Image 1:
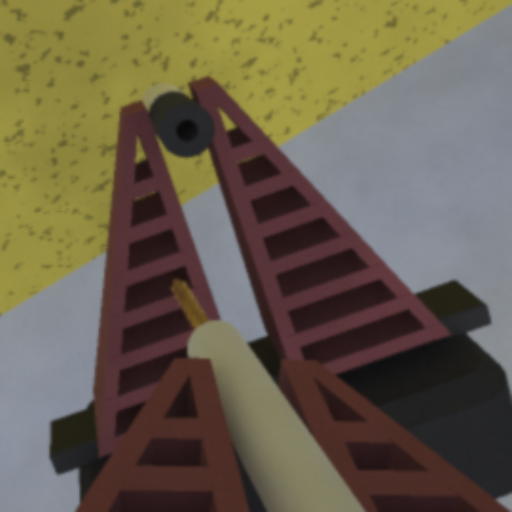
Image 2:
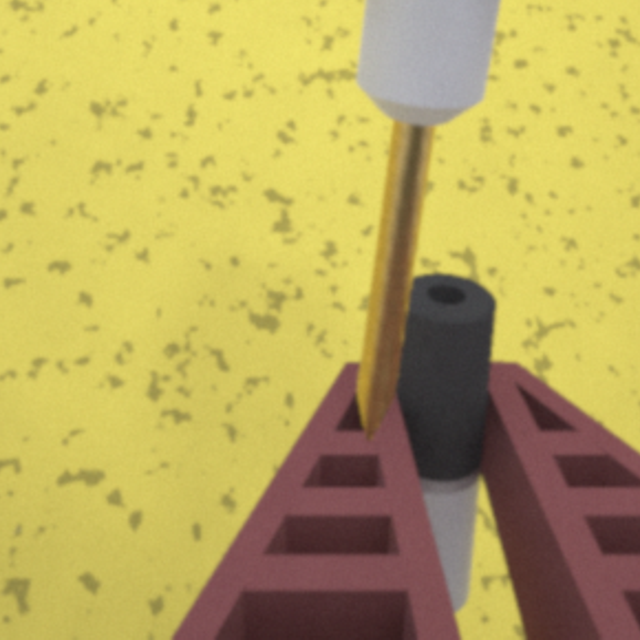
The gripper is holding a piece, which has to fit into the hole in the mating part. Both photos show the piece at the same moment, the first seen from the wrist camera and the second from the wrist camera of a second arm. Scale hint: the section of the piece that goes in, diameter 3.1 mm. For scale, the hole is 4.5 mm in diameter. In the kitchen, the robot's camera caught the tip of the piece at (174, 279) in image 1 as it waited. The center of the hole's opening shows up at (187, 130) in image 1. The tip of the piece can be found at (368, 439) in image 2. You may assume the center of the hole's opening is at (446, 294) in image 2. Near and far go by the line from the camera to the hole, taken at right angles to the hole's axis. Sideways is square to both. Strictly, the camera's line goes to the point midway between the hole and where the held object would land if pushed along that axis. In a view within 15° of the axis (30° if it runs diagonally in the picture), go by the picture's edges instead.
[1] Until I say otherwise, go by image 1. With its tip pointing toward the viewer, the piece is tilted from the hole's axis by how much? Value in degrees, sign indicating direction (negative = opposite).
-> +2.3
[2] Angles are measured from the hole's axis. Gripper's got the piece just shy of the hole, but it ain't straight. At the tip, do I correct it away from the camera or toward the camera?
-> Away
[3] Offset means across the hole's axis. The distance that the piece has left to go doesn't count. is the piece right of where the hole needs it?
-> no
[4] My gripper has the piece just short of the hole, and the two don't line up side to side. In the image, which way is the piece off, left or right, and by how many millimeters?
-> Left, 17 mm
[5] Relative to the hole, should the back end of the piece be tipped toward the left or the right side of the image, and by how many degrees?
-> Toward the left side, 4.0 degrees
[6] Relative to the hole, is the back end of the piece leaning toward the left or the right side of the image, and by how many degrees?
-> Toward the right side, 4.0 degrees
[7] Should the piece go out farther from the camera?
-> No
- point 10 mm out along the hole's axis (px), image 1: (195, 139)
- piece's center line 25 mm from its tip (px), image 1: (205, 331)
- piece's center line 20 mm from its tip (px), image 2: (399, 225)
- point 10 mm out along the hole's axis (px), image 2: (452, 214)
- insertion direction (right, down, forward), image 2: [0.00, 0.95, 0.30]
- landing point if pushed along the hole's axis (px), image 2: (368, 459)
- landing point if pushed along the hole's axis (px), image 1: (173, 276)
